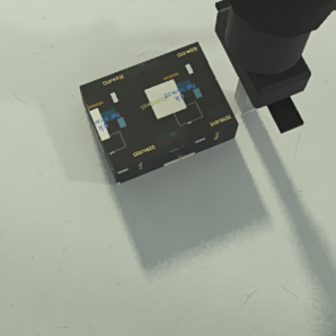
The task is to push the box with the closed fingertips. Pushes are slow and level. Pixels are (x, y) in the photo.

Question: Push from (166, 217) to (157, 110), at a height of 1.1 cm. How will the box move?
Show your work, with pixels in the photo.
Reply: In the photo, it goes mostly up.
The center of mass is at (157, 112).
The push's line passes through the center of mass.
Pushing up, through the center of mass, slides it with almost no turn.
Answer: It slides along with almost no turn.
